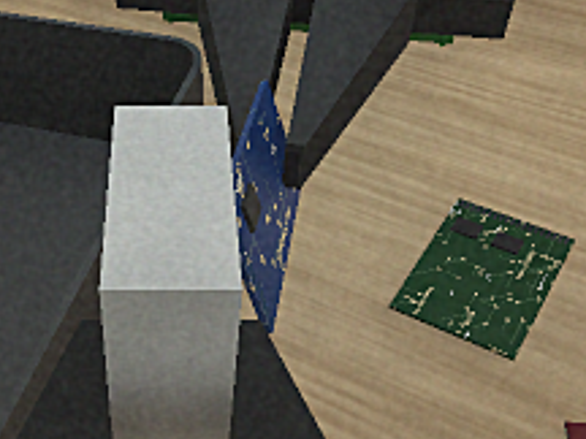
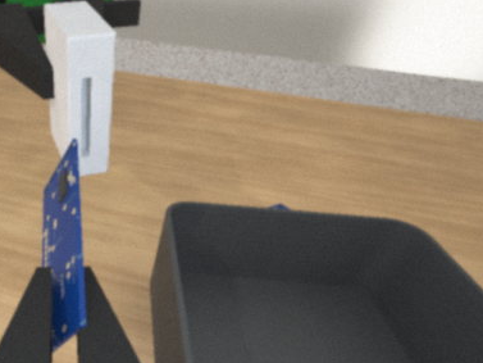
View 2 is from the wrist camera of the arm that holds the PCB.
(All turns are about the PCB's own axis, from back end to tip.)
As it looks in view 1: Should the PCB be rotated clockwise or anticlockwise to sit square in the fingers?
clockwise
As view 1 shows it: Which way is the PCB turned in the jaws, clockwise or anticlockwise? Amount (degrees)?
anticlockwise, 24°
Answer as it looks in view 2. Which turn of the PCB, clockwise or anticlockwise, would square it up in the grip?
anticlockwise
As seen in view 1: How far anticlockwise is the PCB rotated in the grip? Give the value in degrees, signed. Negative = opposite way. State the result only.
24
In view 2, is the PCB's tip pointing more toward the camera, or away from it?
away
